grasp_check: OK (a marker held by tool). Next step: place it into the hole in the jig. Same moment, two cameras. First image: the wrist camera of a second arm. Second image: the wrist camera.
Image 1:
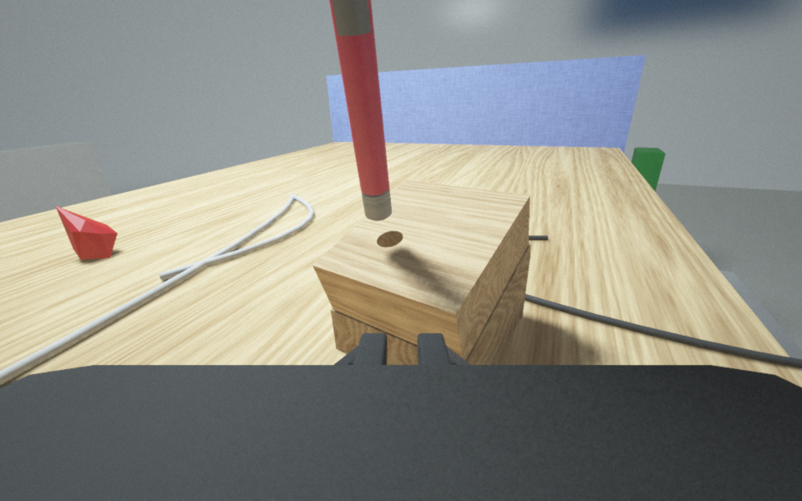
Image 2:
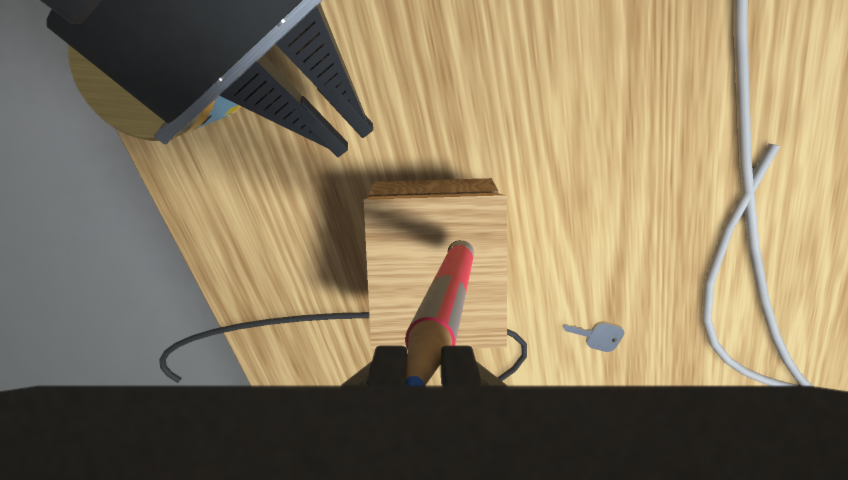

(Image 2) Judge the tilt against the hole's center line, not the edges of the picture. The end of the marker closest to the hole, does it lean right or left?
It leans right.
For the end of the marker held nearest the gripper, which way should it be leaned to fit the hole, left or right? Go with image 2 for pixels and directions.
right
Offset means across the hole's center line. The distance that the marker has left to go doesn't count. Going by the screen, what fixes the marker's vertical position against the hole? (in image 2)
Bring it lower
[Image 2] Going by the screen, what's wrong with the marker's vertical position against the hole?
It's high
